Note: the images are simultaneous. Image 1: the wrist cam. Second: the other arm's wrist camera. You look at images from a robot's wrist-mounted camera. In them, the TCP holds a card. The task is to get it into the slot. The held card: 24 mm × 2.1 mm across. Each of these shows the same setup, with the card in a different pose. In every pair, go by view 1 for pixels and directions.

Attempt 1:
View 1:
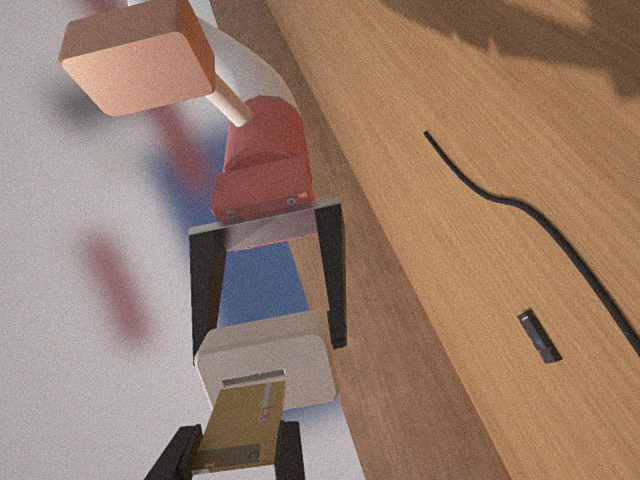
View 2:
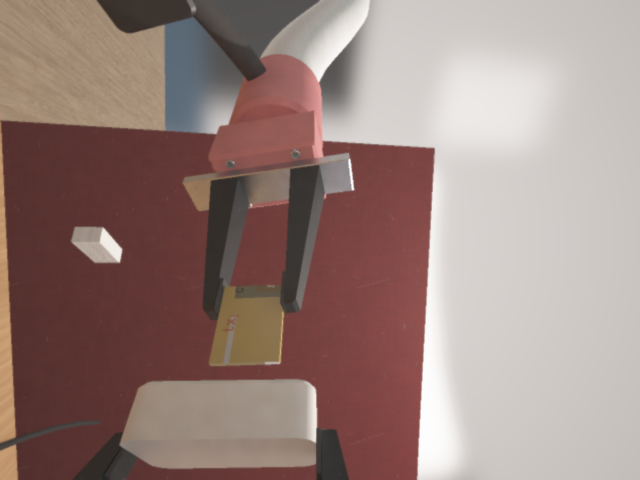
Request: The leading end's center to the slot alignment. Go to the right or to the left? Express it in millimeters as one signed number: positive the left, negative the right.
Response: 0.6
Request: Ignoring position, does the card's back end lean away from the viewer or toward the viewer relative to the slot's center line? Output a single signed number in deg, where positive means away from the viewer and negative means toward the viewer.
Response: 0
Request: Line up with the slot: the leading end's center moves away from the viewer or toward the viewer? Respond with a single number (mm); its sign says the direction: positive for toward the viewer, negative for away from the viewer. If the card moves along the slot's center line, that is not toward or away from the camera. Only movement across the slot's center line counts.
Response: -4.4
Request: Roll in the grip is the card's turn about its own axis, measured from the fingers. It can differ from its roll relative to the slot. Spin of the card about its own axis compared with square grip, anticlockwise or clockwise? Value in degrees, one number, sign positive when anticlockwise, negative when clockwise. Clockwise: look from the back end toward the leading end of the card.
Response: 7
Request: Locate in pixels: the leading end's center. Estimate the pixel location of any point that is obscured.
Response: (253, 386)
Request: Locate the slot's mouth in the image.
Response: (253, 378)
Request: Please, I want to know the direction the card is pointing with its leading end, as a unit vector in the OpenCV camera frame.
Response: [-0.01, -0.30, 0.95]

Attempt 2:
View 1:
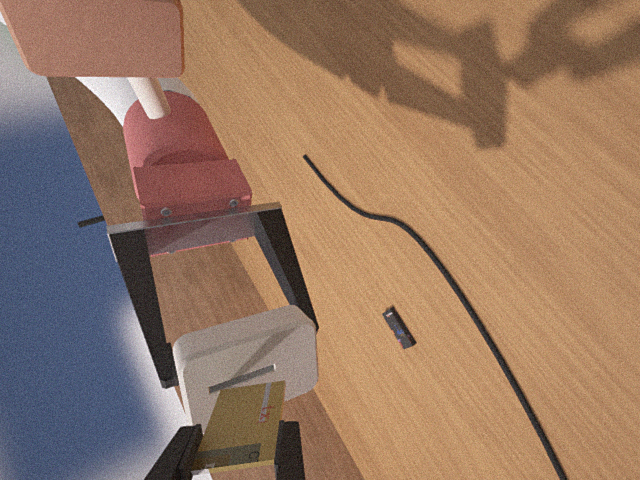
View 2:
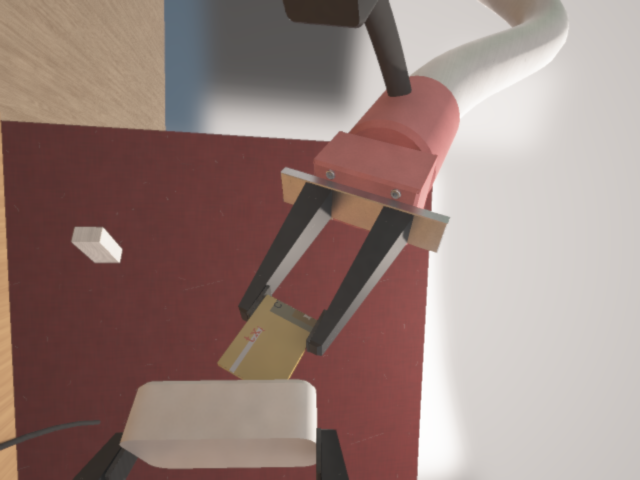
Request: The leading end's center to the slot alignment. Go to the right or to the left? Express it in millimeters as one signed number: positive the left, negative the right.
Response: 1.8
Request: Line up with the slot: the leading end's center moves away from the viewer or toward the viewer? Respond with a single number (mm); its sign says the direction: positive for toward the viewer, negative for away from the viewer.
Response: 1.1
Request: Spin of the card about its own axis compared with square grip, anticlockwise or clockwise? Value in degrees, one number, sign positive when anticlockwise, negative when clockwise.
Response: 7
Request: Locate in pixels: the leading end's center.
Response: (253, 386)
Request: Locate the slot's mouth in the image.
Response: (243, 378)
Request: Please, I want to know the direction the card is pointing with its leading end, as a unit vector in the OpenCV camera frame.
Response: [-0.01, -0.30, 0.95]

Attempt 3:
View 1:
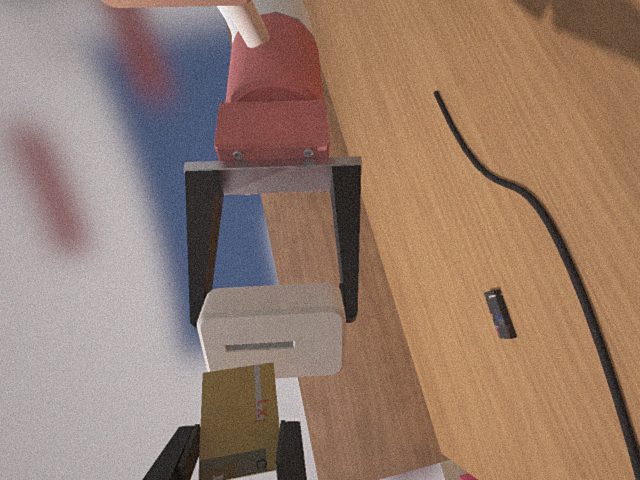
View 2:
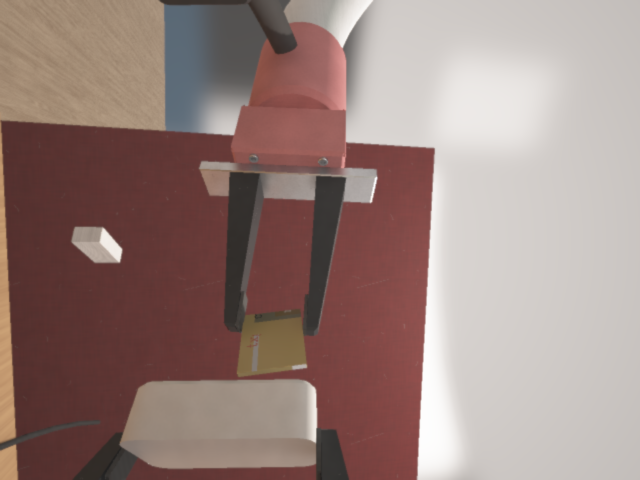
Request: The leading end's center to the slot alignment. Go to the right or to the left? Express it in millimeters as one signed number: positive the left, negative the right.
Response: -6.3
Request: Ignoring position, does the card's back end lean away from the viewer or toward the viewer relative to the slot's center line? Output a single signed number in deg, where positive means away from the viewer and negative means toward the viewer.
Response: 19
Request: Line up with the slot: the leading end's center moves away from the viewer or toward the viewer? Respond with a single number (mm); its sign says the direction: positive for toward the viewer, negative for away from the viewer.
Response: 1.8
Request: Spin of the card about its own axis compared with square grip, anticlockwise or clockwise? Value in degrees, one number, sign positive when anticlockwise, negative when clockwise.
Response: -6
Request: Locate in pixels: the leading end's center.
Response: (239, 368)
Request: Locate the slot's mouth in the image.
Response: (260, 346)
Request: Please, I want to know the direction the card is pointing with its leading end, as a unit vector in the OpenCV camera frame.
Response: [-0.18, -0.75, 0.64]

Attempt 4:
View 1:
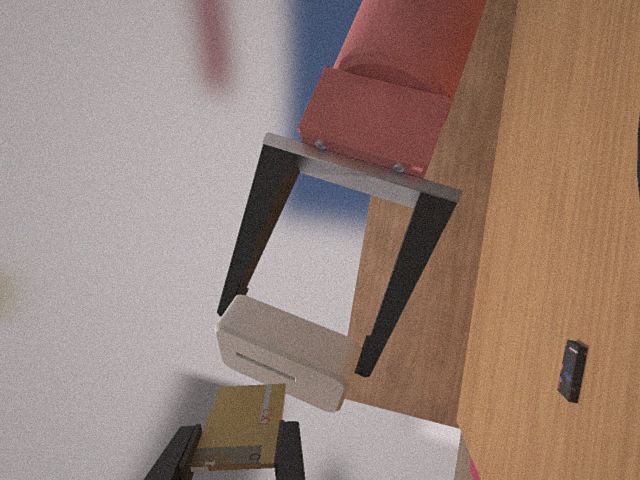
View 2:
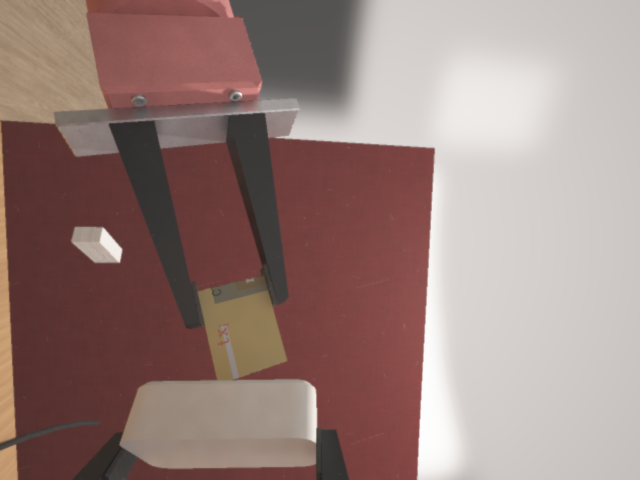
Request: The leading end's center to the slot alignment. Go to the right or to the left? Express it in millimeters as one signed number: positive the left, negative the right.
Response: -0.2
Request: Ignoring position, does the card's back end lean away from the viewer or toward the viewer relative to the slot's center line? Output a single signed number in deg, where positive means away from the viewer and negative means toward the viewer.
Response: -33
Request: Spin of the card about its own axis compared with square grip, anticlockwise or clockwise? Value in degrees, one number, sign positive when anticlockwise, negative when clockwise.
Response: 0
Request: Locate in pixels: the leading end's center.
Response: (253, 386)
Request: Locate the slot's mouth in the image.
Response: (264, 366)
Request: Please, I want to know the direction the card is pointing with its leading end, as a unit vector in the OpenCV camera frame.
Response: [-0.01, -0.30, 0.95]
